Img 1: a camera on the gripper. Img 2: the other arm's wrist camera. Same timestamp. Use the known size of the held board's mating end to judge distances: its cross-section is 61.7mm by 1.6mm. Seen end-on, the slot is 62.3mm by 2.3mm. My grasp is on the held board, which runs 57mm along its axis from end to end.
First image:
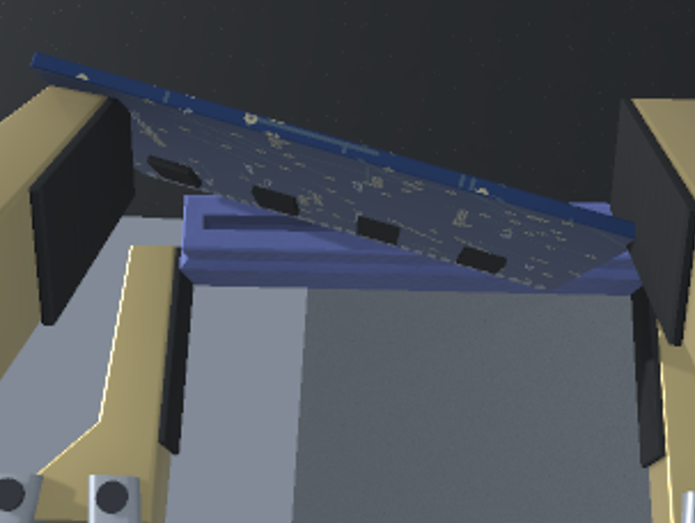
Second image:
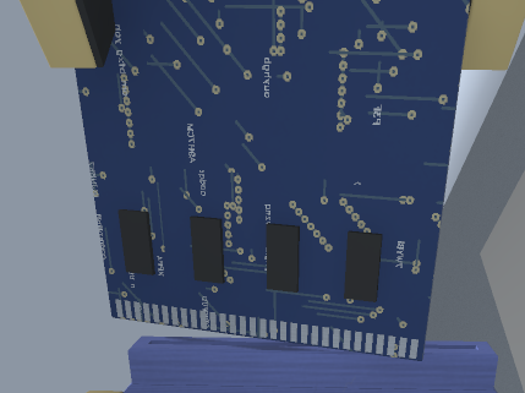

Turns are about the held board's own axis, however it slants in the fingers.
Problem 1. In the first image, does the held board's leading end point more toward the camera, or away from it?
away
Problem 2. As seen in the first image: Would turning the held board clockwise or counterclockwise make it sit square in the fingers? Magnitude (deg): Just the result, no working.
14 degrees counterclockwise
